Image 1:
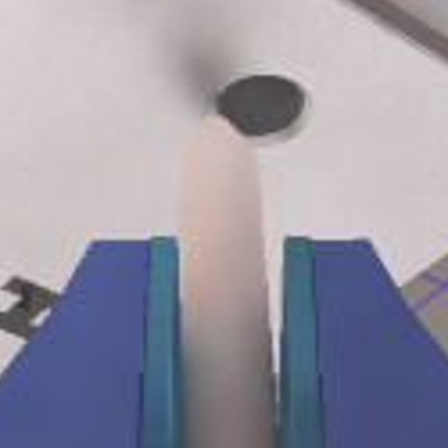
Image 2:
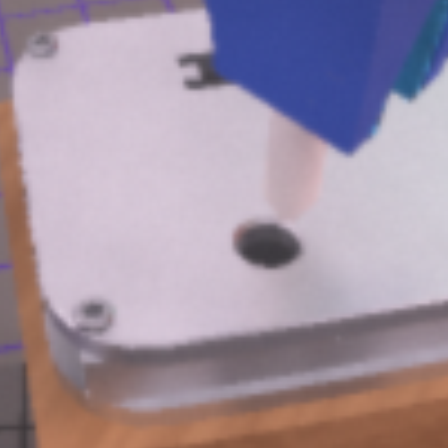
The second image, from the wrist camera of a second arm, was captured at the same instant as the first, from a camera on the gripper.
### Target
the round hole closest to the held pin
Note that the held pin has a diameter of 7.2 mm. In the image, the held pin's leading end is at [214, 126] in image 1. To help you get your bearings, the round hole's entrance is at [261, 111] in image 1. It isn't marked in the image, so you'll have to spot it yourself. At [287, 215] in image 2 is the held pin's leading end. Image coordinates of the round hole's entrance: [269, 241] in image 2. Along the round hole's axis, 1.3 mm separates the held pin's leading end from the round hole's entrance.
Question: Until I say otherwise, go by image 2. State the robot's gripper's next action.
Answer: Tilt the held pin's tail end 3° left, pivoting on its tip. Shift the held pin 2.1 mm left and 3.6 mm towards the camera. Then push it straight in.
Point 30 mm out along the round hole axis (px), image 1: [295, 405]
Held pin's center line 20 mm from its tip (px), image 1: [223, 309]
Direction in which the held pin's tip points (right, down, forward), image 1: [-0.03, -0.75, 0.67]
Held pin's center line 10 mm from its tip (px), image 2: [295, 155]
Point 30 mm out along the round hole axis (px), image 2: [279, 47]
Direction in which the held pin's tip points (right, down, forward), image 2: [-0.04, 0.76, 0.65]
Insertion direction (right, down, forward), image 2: [0.01, 0.76, 0.65]
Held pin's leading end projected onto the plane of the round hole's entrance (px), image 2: [286, 222]
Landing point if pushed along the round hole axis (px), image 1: [213, 115]
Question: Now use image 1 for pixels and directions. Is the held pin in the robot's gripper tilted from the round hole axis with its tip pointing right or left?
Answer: Right
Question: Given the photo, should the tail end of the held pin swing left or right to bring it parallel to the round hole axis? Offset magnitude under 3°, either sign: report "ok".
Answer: ok
